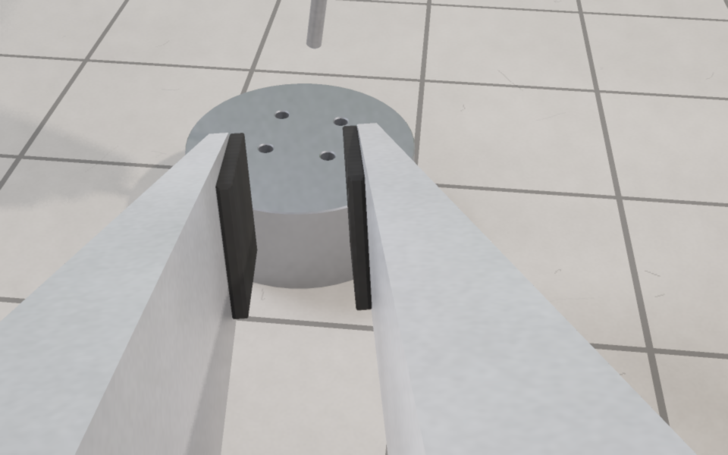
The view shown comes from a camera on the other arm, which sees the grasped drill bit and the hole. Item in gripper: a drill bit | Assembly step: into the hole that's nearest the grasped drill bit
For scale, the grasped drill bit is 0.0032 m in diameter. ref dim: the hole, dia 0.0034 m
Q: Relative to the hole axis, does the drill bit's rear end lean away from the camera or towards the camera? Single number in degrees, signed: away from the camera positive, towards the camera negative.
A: -5
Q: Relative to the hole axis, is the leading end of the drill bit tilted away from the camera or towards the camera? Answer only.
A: Away
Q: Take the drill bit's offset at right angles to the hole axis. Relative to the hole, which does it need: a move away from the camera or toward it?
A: away
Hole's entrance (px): [327, 155]
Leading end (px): [313, 45]
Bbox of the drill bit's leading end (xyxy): [305, 40, 321, 49]
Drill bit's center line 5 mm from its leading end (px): [316, 24]
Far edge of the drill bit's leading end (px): [313, 41]
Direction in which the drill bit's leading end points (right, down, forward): [-0.14, 0.71, 0.69]
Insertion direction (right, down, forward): [-0.01, 0.77, 0.64]
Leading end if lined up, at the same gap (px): [325, 42]
